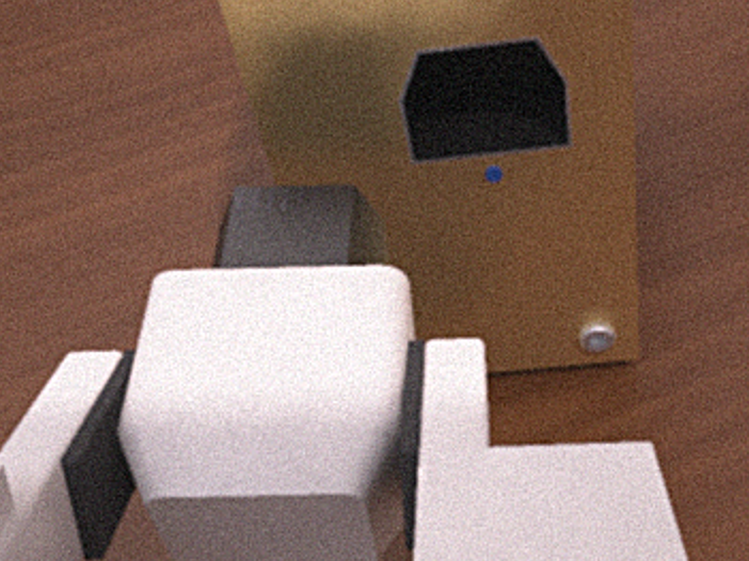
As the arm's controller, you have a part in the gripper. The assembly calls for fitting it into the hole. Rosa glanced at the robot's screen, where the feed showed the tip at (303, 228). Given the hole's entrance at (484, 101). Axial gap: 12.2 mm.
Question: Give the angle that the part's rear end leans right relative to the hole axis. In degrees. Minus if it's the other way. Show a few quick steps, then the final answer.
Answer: Tip at (303, 228)
30 mm back along its center line: (274, 470)
If it were straight, that would be at (266, 444)
The difference has a component of 6.1 px right
At about 11.49 px/mm, that's 6.1 / 11.49 = 0.5 mm
Its rear end leans asin(0.5 / 30) = 1° that way, so its tip points left
Answer: 1
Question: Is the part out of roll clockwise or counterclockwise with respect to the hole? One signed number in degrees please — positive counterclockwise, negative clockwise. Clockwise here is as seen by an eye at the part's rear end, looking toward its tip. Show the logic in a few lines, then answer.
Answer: Across its tip, its midline runs from (223, 230) to (385, 226)
Matched to the hole, that would run from (225, 236) to (383, 221)
So it's rolled about 6° clockwise
Answer: -6
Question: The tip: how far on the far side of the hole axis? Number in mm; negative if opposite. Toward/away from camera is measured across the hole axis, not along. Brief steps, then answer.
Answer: Tip at (303, 228), hole at (484, 101)
Gap along the axis ≈ 12.2 mm
Pushed straight in, it lands at (315, 163)
Its miss has a component of 75.9 px away from the camera
Scale that way ≈ 7.5 px/mm
Offset = 75.9 / 7.5 = 10.1 mm
Answer: 10.1
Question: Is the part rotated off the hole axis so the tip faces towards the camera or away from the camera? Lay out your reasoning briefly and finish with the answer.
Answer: If it were straight, the part would be seen about 39° from end-on
It's seen about 46° from end-on
Its rear end leans 46 - 39 = 7° away from the camera, so its tip points towards the camera
Answer: towards
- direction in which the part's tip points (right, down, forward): [-0.01, -0.78, 0.63]
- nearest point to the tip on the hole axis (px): (486, 165)
